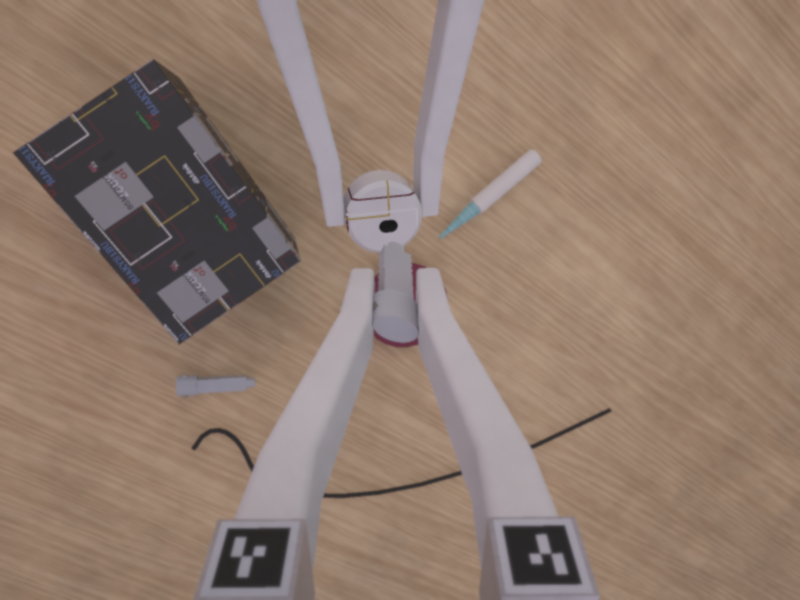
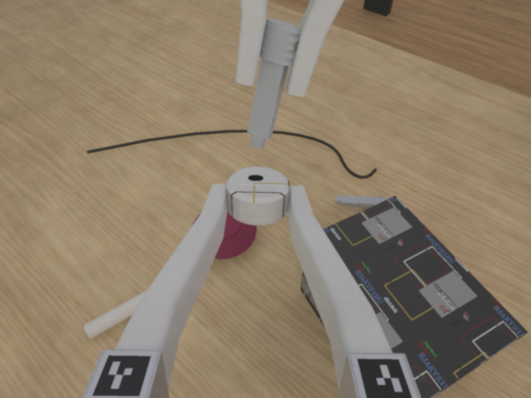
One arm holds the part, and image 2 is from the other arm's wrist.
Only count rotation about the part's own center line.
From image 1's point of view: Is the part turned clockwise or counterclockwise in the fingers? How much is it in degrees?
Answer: clockwise, 23°
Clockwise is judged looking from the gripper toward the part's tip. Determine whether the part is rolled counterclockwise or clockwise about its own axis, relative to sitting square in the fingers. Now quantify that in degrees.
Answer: clockwise, 23°
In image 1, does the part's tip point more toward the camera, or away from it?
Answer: away
